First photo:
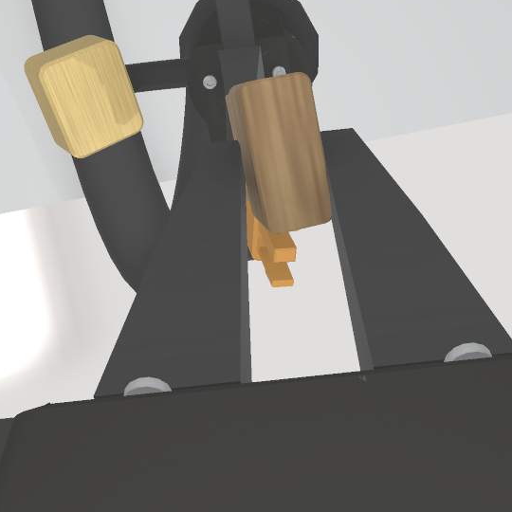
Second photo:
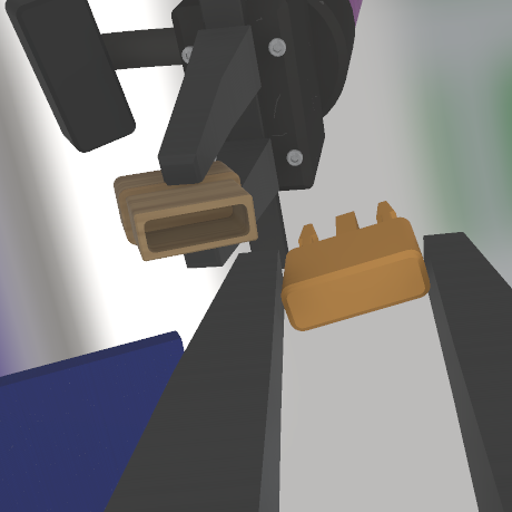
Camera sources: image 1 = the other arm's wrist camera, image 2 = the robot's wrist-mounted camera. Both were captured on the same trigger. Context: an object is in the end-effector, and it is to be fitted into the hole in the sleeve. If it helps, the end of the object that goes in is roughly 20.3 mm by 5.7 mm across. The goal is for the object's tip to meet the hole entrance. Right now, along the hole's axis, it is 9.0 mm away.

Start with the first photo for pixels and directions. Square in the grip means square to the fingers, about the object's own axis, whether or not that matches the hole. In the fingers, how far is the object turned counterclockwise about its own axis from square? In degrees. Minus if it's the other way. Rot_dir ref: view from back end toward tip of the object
+11.7

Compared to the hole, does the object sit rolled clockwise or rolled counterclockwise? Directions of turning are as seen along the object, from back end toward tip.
Counterclockwise

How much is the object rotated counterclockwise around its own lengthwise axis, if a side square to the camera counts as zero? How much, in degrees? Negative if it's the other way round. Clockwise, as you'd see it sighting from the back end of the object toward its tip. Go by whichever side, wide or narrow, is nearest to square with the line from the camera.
+26.3

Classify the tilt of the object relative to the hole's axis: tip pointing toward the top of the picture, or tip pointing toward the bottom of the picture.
Down

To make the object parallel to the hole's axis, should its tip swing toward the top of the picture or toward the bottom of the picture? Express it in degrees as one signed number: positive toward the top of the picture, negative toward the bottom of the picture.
+18.2

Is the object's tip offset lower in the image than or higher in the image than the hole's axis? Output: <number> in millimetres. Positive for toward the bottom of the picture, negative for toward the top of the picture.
+28.6

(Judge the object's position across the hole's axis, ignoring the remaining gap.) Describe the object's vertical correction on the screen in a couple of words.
Move it up

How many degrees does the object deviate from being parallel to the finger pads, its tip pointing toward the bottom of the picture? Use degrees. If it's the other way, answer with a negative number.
0.0

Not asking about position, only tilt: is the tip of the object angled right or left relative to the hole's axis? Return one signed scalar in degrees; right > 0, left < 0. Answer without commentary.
+3.0

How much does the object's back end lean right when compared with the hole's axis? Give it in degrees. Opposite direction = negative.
-3.0

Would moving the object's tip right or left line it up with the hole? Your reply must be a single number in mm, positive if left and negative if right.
+8.6

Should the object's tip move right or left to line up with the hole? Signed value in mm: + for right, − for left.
-8.6
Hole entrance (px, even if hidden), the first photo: (256, 144)
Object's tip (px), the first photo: (285, 256)
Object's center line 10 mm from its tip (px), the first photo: (276, 237)
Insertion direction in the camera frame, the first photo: [0.20, 0.15, -0.97]
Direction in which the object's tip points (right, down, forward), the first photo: [0.24, 0.45, -0.86]
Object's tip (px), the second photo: (348, 225)
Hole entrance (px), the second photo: (198, 228)
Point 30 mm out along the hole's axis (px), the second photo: (228, 270)
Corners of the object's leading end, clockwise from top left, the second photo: (302, 225), (386, 200), (394, 225), (311, 250)
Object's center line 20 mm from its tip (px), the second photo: (351, 257)
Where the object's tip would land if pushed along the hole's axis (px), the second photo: (334, 215)
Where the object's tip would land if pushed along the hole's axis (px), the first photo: (293, 264)

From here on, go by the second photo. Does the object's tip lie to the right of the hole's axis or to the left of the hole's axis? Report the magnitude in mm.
Right, 29.9 mm

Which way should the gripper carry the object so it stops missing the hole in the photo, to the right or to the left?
It should carry it to the left.
